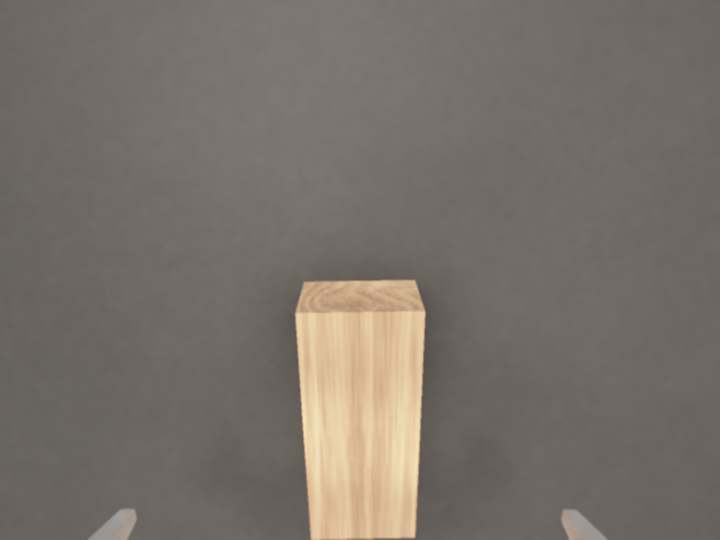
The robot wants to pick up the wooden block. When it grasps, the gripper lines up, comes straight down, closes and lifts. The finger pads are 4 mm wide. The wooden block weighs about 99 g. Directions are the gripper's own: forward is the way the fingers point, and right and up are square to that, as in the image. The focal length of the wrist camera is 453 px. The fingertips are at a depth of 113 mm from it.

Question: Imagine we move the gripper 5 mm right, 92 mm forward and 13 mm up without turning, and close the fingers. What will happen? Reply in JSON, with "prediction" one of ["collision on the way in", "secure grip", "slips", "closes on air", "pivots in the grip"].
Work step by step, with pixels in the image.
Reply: Open fingertips: (239, 305) and (486, 307)
Their height above the table: 4 mm
Way in: clear.
The fingers overlap it by 26 mm from their tips.
Width at the pads: 46 mm
Once gripped, the pads press on it head-on.
Weight: about 99 g
Center of mass: (361, 414), 48 mm horizontally from the middle of where it's gripped
The pads can hold that.
Answer: {"prediction": "secure grip"}

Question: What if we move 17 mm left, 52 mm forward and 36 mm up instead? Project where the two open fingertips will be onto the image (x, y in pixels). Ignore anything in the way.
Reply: (136, 293) and (460, 296)

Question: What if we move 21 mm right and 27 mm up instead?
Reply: (208, 426) and (672, 428)

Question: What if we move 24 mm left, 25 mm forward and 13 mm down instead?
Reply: (100, 475) and (445, 476)

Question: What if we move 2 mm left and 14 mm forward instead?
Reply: (149, 470) and (532, 471)

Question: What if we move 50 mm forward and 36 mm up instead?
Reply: (187, 297) and (515, 300)
